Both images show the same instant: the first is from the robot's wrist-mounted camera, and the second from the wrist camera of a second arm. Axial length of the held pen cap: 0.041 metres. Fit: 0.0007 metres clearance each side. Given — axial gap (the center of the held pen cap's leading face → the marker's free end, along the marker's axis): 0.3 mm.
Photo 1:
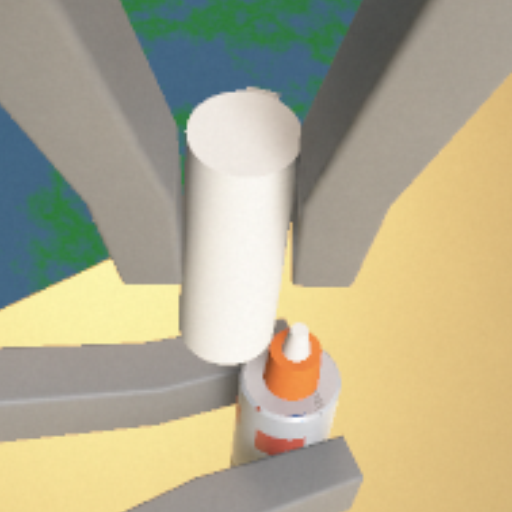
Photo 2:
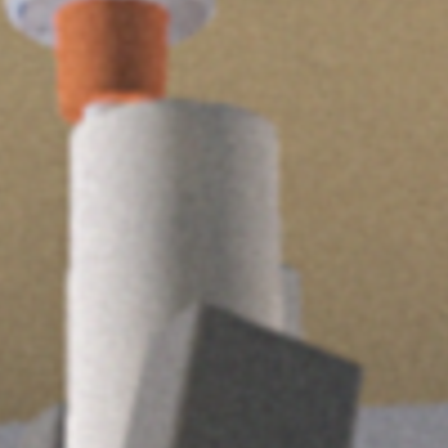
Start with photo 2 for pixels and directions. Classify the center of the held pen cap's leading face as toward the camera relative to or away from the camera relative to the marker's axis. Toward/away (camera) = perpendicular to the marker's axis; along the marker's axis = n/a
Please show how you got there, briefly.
Photo 2: leading end at [174, 133], marker at [114, 176]
Photo 1: leading end at [226, 325], marker at [299, 330]
Let g be the gap along the axis, d the offset away from photo 2's camera, and s the offset to the right in photo 2
s ≈ 4.3 mm
In photo 2 it looks -2.9 mm out along the axis: 0.95 g + 0.32 d = -2.9
In photo 1 it looks -10.7 mm across the axis (right is positive): 0.84 d - 0.54 s = -10.7
Solving: g = 0.3 mm, d = -10.0 mm
Final answer: Toward
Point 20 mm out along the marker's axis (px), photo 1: [314, 244]
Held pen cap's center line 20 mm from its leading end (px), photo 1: [234, 240]
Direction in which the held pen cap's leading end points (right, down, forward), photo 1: [-0.06, 0.58, 0.81]
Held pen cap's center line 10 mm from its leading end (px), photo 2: [175, 275]
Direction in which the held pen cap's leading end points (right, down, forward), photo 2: [0.01, -0.92, 0.40]
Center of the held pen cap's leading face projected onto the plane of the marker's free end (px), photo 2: [174, 129]
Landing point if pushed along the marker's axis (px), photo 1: [225, 326]
